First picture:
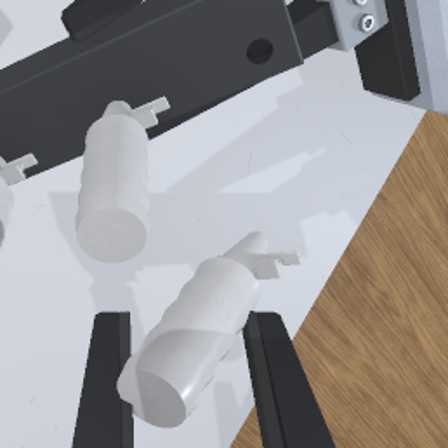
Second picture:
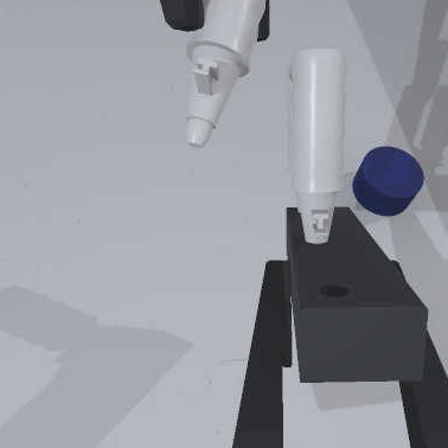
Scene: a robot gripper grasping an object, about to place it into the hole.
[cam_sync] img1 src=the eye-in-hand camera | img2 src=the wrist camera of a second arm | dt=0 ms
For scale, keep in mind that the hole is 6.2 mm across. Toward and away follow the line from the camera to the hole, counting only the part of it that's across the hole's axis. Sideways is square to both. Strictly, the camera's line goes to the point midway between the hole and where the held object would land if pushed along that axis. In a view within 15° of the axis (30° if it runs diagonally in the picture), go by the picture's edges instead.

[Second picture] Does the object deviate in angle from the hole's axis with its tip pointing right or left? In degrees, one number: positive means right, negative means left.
-14
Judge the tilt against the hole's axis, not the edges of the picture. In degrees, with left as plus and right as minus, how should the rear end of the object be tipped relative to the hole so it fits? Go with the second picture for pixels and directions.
+14°
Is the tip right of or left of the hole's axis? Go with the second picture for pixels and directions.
left
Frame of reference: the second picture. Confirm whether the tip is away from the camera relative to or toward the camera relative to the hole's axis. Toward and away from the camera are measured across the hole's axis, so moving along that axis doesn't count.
away
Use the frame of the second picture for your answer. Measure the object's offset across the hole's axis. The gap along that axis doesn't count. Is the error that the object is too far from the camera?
Yes
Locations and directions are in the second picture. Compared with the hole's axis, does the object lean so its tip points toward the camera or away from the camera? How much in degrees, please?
24° toward
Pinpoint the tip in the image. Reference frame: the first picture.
[260, 237]
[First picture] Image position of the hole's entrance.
[259, 51]
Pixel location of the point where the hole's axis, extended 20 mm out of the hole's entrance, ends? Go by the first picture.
[272, 90]
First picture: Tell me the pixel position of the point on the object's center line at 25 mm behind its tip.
[218, 298]
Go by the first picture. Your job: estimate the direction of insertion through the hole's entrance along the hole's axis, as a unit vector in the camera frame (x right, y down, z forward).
[0.01, -0.66, 0.75]
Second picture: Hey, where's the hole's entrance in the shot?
[333, 290]
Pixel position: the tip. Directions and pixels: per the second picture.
[195, 145]
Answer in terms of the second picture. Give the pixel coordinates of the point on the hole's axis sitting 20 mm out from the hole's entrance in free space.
[335, 196]
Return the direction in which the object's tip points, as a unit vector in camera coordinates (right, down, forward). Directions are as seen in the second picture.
[-0.22, 0.96, -0.15]
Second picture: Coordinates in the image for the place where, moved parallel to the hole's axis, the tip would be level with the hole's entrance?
[202, 270]
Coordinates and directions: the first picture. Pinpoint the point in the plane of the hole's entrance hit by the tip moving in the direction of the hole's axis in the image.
[245, 169]
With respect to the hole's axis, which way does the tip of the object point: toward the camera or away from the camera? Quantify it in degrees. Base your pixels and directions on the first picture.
13° away
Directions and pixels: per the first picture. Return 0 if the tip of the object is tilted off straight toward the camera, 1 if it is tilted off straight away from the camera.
1
